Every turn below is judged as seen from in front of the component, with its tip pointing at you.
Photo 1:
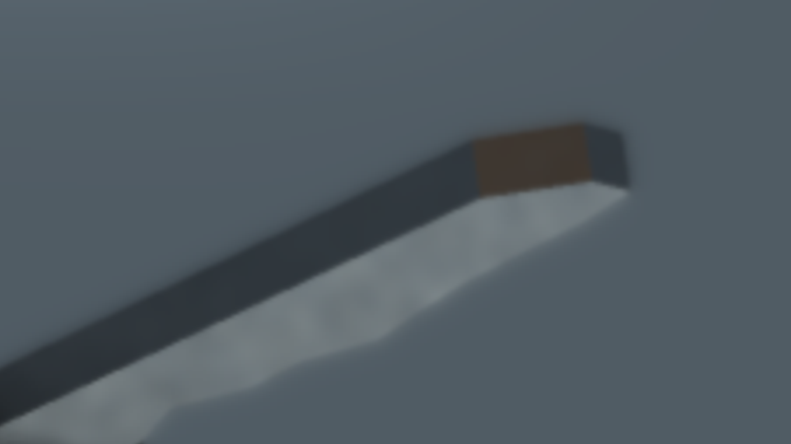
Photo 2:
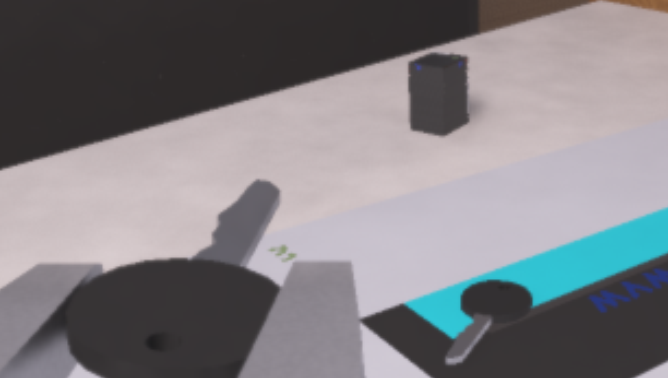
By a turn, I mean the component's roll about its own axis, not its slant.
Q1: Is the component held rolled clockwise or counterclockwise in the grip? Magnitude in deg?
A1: Counterclockwise, 10 degrees

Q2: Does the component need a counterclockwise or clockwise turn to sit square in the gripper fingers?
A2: Clockwise
